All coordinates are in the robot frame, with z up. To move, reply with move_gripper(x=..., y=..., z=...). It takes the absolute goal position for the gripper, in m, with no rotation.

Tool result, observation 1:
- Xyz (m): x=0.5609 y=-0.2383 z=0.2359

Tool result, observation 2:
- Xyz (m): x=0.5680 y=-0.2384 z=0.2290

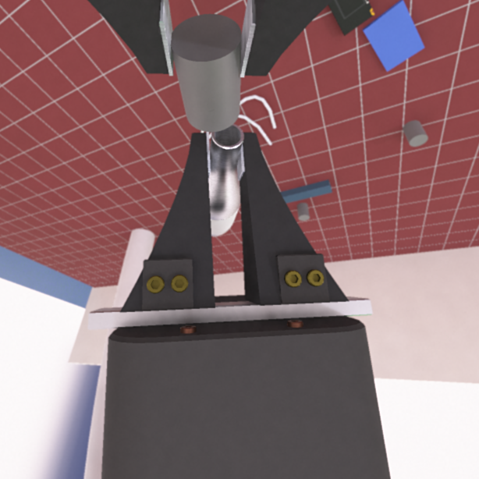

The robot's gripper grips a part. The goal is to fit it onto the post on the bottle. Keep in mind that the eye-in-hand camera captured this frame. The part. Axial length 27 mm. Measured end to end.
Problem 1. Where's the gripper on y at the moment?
-0.2384 m

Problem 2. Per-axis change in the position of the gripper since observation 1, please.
x=0.0071 y=-0.0001 z=-0.0069

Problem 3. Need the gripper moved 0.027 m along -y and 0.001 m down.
move_gripper(x=0.5680, y=-0.2654, z=0.2280)
